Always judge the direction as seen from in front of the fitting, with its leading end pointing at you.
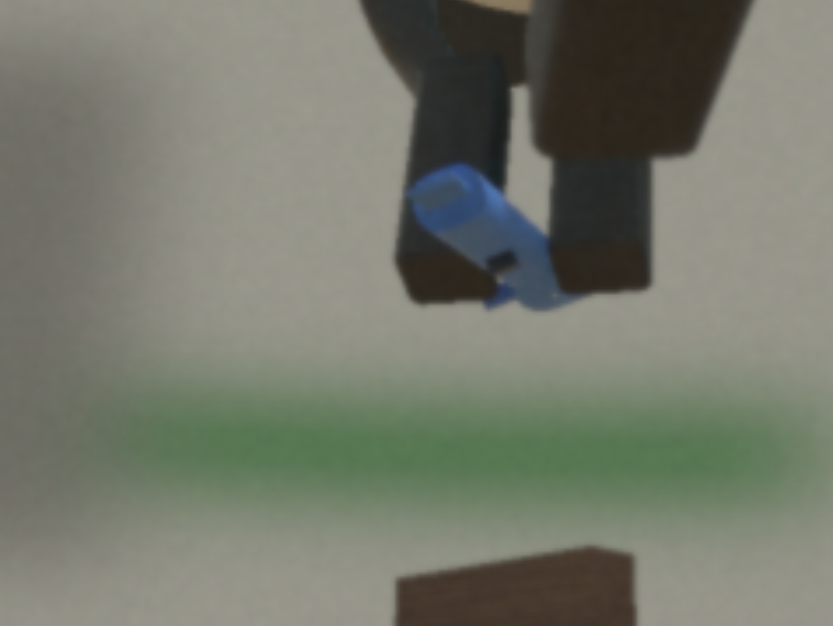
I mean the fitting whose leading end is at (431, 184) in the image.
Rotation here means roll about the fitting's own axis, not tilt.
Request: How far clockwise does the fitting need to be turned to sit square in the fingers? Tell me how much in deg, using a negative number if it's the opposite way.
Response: +18
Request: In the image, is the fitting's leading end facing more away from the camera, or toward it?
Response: toward
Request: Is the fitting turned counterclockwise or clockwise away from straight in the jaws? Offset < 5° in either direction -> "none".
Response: counterclockwise
